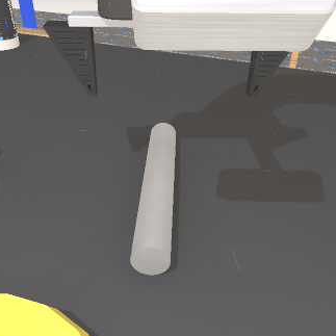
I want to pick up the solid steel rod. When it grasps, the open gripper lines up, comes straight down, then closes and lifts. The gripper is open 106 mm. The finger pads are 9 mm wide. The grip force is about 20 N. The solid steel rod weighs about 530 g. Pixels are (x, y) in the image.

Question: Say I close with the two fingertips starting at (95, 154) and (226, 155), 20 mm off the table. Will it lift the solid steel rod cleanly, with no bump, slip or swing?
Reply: No.
